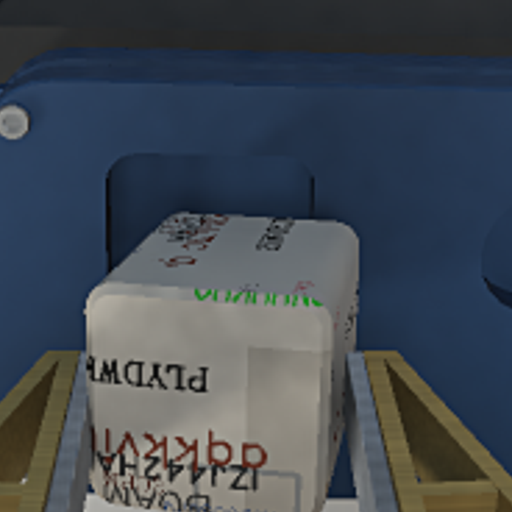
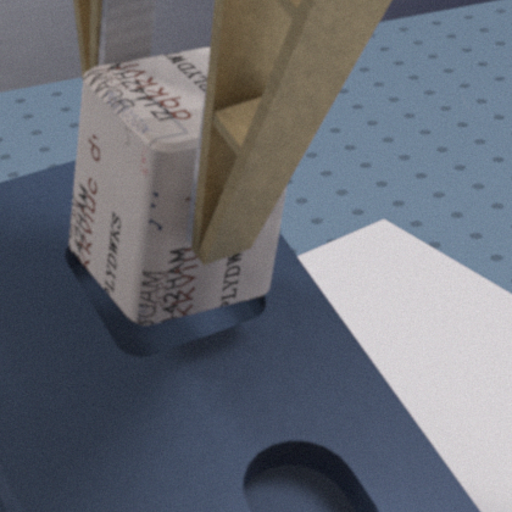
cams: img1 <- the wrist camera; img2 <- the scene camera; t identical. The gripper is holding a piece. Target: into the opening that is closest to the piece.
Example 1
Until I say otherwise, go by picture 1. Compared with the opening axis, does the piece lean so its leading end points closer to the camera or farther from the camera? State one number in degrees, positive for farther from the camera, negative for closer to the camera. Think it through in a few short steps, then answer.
Leading end at [257, 312]
30 mm back along its center line: [207, 404]
If it were straight, that would be at [265, 442]
The difference has a component of 35.1 px closer to the camera
At about 8.45 px/mm, that's 35.1 / 8.45 = 4.2 mm
Its back end leans asin(4.2 / 30) = 8° that way, so its leading end points farther from the camera
Answer: 8
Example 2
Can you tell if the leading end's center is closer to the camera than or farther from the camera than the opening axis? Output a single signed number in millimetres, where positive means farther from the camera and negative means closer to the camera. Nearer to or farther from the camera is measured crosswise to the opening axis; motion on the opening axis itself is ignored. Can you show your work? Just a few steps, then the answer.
Picture 1: leading end at [257, 312], opening at [208, 252]
Picture 2: leading end at [168, 269], opening at [165, 278]
Let g be the gap along the axis, d the offset away from picture 1's camera, and s the offset to the right in picture 1
s ≈ 6.0 mm
In picture 1 it looks 7.3 mm out along the axis: 0.4 g + 0.92 d - 0.04 s = 7.3
In picture 2 it looks 1.3 mm out along the axis: 0.65 g - 0.43 d - 0.62 s = 1.3
Solving: g = 10.2 mm, d = 3.8 mm
Answer: 3.8
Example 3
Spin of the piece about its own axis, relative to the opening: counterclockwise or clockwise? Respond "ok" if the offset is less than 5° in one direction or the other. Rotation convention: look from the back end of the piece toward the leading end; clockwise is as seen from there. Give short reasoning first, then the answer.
Across its leading end, its midline runs from [167, 305] to [349, 318]
Matched to the opening, that would run from [167, 303] to [349, 320]
So it's rolled about 1° counterclockwise
Answer: ok
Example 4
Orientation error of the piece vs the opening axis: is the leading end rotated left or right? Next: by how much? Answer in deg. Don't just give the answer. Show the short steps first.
Leading end at [257, 312]
30 mm back along its center line: [207, 404]
If it were straight, that would be at [265, 442]
The difference has a component of 57.6 px left
At about 10.03 px/mm, that's 57.6 / 10.03 = 5.7 mm
Its back end leans asin(5.7 / 30) = 11° that way, so its leading end points right
Answer: 11° right
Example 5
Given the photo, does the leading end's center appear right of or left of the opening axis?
right
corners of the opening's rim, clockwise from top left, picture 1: [105, 152], [316, 157], [306, 344], [107, 340]
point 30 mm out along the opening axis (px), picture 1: [206, 363]
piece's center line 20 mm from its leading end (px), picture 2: [182, 160]
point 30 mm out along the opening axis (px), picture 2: [181, 147]
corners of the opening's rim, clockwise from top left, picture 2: [56, 245], [199, 200], [275, 311], [127, 363]
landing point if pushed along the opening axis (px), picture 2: [162, 311]
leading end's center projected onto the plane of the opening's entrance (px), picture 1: [255, 277]
